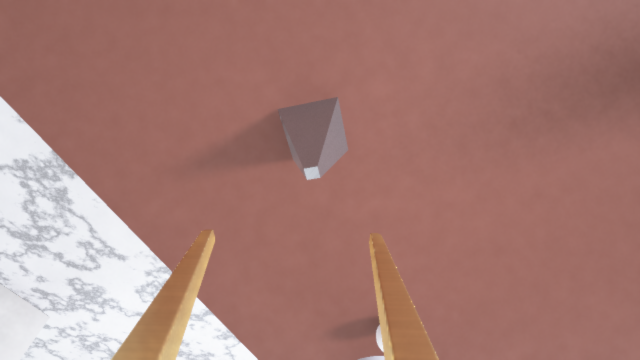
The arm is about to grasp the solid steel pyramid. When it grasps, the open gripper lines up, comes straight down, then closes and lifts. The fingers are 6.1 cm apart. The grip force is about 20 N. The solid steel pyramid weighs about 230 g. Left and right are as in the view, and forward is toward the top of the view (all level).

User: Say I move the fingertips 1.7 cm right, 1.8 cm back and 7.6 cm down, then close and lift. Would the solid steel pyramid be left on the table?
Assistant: Yes
